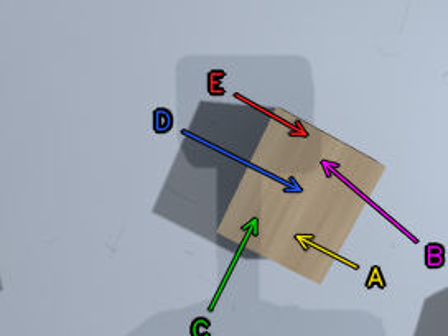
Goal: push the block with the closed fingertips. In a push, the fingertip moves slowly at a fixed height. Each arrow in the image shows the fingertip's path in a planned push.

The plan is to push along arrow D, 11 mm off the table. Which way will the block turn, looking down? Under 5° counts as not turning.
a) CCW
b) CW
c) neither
c
